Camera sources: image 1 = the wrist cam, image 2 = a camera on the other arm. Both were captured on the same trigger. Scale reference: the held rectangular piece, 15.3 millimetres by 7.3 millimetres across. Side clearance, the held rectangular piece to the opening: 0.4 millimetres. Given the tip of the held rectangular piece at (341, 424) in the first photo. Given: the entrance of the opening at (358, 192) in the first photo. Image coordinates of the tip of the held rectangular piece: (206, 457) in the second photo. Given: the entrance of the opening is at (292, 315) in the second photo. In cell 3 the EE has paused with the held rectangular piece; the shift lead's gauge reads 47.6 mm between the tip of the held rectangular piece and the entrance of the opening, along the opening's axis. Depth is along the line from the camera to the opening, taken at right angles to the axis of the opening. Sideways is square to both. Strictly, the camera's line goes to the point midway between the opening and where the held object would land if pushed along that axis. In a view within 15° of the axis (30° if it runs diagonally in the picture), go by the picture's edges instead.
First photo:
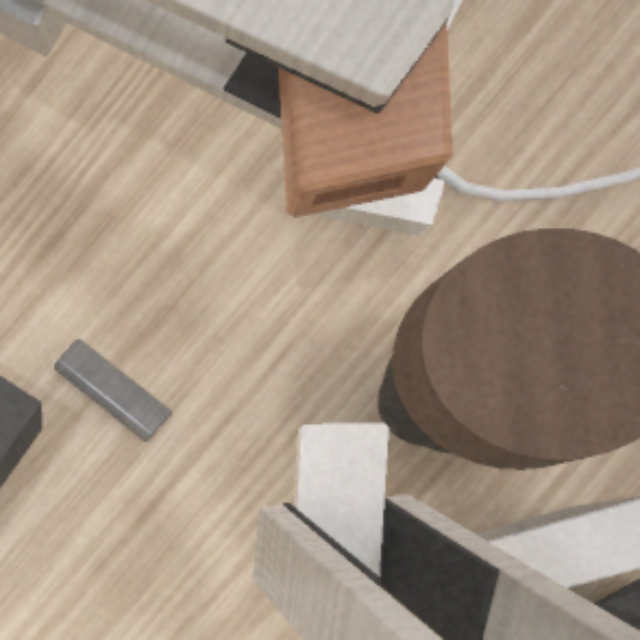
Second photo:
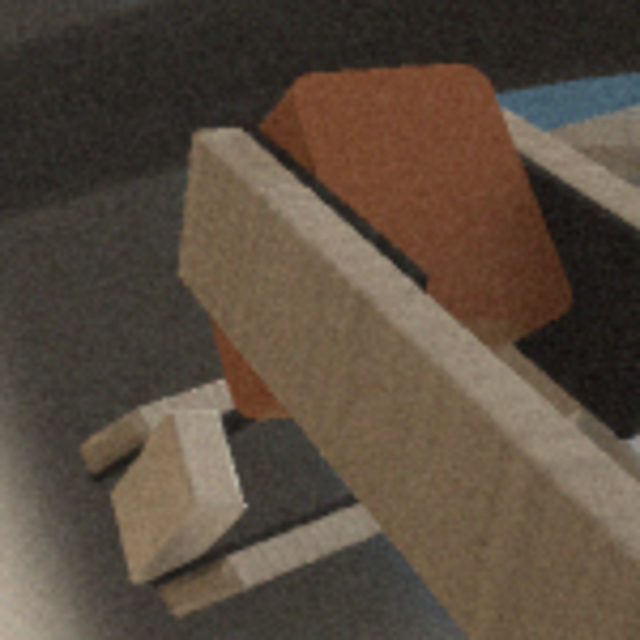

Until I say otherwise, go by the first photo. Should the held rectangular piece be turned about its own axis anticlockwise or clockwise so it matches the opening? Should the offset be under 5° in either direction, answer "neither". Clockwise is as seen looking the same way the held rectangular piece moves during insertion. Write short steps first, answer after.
Across its leading end, its midline runs from (303, 425) to (381, 424)
Matched to the opening, that would run from (303, 425) to (380, 424)
So it's rolled about 0°
So: neither

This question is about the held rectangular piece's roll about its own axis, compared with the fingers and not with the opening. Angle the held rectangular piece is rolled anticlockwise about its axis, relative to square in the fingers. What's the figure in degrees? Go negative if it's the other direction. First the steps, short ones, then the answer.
Across its leading end, its midline runs from (303, 425) to (381, 424)
Square in the fingers, that would run from (307, 424) to (376, 425)
So it's rolled about 19° anticlockwise
So: 19

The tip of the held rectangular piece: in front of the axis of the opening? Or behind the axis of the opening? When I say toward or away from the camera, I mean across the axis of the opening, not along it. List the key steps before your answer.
The first photo: leading end at (341, 424), opening at (358, 192)
The second photo: leading end at (206, 457), opening at (292, 315)
Let g be the gap along the axis, d the offset away from the first photo's camera, and s the offset to the right in the first photo
s ≈ -5.1 mm
In the first photo it looks 44.1 mm out along the axis: 0.96 g + 0.28 d = 44.1
In the second photo it looks 7.3 mm across the axis (down is positive): -0.7 d - 0.72 s = 7.3
Solving: g = 47.4 mm, d = -5.2 mm
So: in front

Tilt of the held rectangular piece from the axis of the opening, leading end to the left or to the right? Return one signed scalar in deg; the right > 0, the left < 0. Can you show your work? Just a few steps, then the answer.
Leading end at (341, 424)
20 mm back along its center line: (335, 520)
If it were straight, that would be at (346, 520)
The difference has a component of 10.7 px to the left
At about 5.55 px/mm, that's 10.7 / 5.55 = 1.9 mm
Its tail end leans asin(1.9 / 20) = 5° that way, so its leading end points to the right
So: 5
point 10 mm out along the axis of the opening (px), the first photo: (360, 241)
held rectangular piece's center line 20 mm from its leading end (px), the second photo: (172, 499)
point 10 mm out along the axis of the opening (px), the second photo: (260, 341)
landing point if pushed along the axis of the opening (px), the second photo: (344, 361)
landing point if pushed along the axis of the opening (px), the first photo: (328, 192)

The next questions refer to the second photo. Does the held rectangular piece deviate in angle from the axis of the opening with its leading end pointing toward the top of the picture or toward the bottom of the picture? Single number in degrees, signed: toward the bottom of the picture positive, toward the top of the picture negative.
-6

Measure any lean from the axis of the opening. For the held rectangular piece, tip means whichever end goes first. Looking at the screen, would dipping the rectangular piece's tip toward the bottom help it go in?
Yes
